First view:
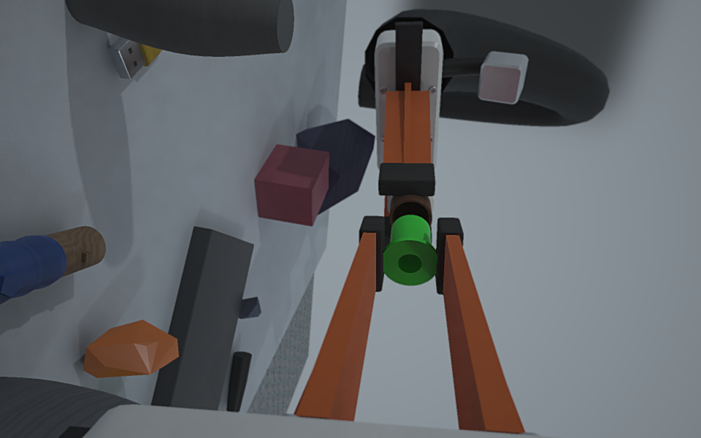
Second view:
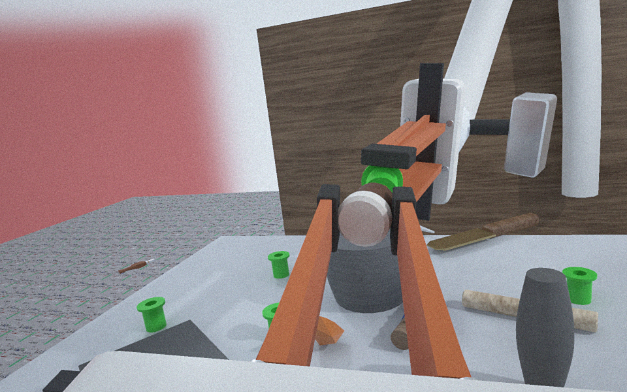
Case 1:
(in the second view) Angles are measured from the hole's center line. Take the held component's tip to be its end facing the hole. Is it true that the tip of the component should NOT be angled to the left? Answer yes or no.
no
